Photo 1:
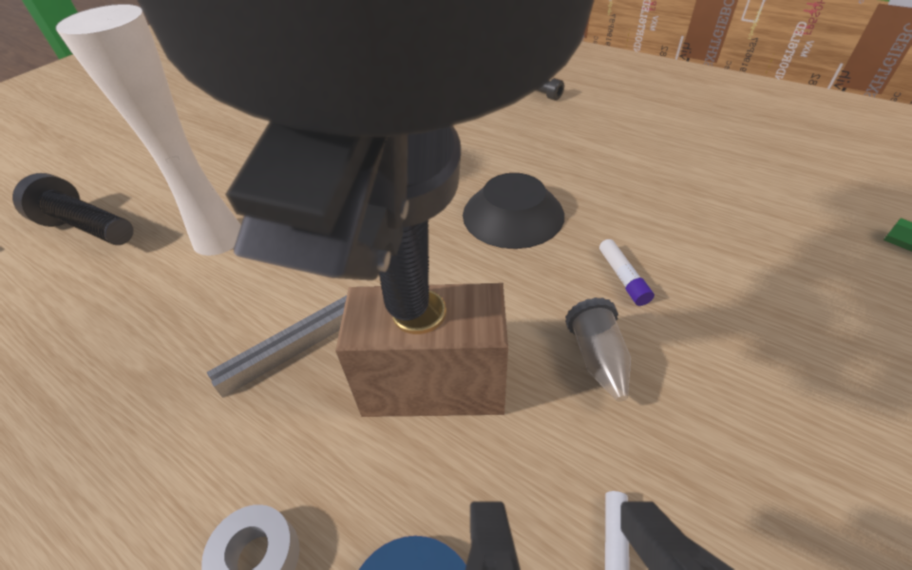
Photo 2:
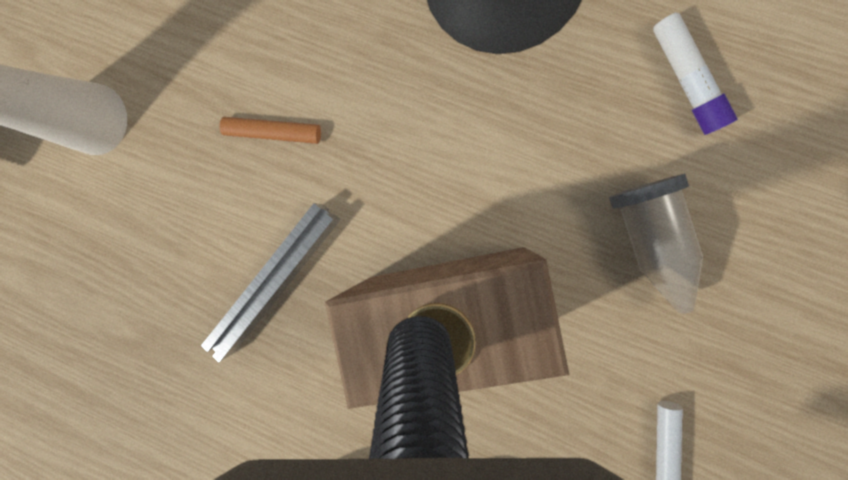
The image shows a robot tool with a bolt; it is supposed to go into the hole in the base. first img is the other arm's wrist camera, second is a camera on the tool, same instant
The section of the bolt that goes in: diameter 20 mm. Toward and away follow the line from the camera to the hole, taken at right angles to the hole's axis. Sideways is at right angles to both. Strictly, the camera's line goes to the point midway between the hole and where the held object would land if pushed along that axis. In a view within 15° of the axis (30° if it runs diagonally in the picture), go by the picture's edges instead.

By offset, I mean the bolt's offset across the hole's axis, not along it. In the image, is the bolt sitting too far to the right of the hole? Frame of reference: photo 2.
No
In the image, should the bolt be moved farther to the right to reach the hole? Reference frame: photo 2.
Yes
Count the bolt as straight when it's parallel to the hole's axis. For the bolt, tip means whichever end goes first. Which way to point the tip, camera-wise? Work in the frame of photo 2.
Away from the camera.
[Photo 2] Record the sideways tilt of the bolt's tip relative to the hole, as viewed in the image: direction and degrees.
Left, 11.3°
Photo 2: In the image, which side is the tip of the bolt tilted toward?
Left
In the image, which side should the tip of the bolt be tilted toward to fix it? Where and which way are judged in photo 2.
Right
